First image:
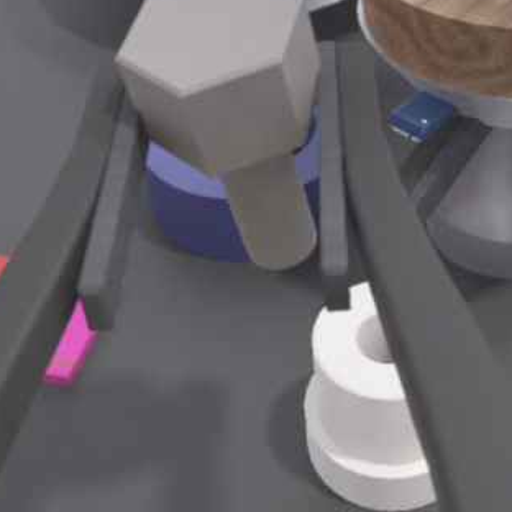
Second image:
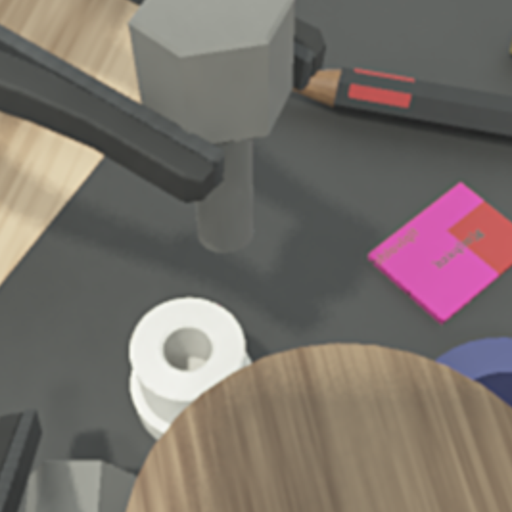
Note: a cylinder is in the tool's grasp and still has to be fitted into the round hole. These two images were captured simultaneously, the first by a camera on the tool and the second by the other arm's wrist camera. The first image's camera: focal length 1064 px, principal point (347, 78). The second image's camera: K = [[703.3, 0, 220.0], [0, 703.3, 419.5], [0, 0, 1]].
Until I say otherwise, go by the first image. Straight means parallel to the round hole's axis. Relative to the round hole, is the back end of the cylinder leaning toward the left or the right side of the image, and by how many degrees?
Toward the left side, 7.8 degrees
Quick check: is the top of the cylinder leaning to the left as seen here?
Yes.
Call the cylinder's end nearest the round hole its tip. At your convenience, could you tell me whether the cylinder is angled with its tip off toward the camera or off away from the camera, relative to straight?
Away
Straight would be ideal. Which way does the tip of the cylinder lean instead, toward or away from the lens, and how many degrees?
Away from the lens, 7.2°
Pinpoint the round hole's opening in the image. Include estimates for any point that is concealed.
(389, 334)
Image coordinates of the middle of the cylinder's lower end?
(283, 244)
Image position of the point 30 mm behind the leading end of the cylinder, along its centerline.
(229, 83)
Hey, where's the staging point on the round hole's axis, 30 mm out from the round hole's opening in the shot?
(385, 175)
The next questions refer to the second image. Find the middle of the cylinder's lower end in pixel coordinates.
(226, 237)
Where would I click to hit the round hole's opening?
(187, 347)
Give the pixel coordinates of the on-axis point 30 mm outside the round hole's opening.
(172, 255)
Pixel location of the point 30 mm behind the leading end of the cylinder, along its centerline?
(215, 73)
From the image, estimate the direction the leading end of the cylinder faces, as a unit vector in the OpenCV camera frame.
[0.06, 0.53, 0.84]
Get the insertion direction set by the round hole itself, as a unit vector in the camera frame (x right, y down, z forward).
[0.03, 0.37, 0.93]
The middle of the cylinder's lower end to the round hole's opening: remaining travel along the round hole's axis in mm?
18.9 mm
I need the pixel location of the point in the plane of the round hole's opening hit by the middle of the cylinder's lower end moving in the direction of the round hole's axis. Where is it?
(228, 295)
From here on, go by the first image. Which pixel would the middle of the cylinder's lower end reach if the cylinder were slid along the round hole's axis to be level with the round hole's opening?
(292, 340)
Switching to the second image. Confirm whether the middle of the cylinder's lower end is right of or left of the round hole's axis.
Right
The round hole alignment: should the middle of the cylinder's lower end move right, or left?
Left
